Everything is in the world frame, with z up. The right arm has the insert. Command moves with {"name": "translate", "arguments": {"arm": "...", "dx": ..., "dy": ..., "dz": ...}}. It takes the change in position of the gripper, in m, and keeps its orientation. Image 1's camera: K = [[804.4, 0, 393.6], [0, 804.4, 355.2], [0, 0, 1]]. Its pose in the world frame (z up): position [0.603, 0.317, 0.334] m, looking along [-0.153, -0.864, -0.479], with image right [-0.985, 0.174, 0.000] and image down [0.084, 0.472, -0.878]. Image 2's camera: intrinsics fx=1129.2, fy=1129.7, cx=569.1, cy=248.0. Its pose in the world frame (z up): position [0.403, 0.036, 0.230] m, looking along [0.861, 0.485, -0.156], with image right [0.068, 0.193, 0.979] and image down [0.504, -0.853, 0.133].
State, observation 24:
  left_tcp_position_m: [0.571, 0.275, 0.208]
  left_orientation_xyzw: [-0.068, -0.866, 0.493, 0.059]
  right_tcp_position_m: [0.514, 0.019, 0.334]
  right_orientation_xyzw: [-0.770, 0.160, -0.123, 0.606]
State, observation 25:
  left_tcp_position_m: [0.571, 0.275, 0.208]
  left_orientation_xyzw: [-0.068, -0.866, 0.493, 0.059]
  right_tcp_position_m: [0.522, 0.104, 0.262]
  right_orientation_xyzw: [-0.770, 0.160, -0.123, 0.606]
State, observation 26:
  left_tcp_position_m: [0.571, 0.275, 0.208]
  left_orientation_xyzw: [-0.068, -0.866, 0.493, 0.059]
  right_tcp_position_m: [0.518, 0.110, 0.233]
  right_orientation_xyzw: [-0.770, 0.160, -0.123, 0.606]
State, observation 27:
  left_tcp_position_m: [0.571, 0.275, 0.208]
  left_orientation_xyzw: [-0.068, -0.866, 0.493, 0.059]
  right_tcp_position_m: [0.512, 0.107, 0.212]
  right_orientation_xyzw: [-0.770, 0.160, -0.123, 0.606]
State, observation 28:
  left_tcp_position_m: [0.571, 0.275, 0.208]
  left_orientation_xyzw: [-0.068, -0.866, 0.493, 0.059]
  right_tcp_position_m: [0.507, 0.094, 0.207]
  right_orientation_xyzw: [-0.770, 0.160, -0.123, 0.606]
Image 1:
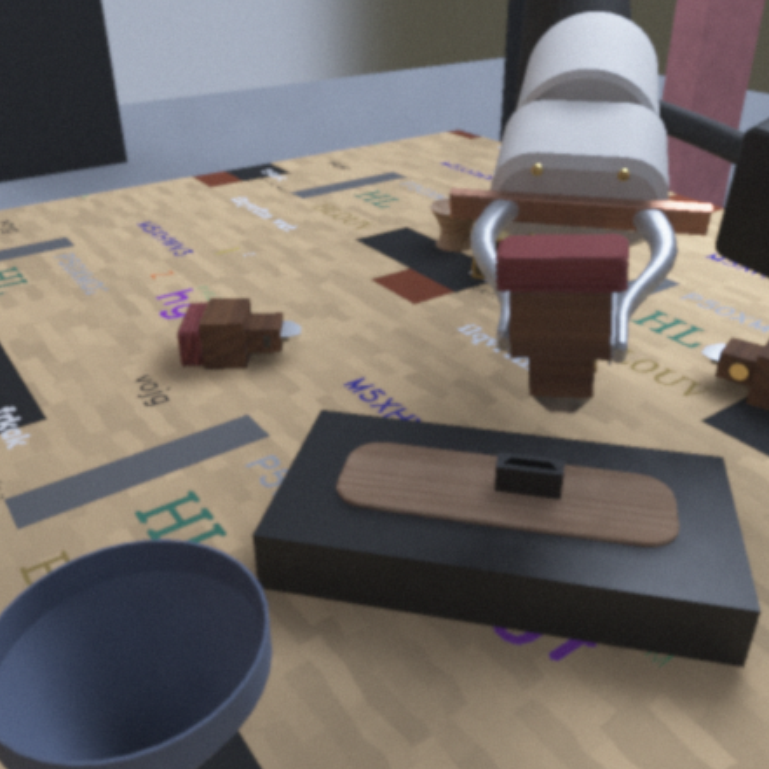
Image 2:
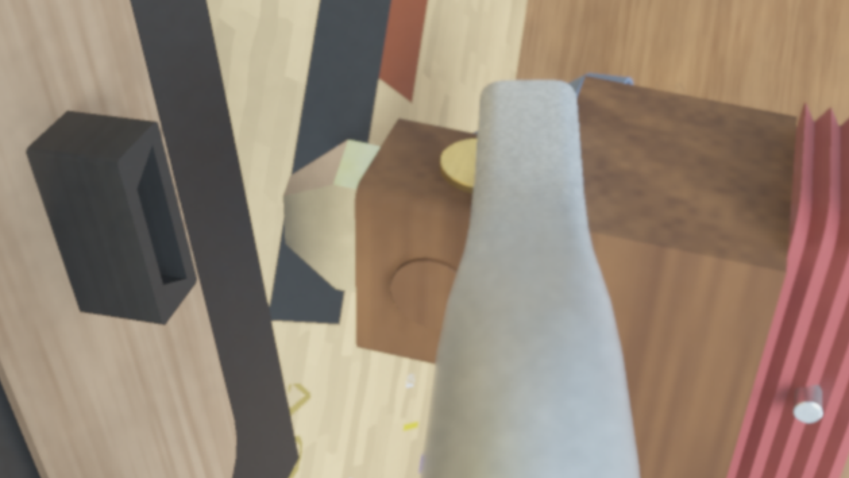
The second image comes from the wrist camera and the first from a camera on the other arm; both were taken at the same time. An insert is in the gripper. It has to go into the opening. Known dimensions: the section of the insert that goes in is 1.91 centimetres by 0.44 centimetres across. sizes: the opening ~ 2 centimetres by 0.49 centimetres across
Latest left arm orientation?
[-0.068, -0.866, 0.493, 0.059]

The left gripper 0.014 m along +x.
{"name": "translate", "arguments": {"arm": "left", "dx": 0.014, "dy": 0.000, "dz": 0.000}}
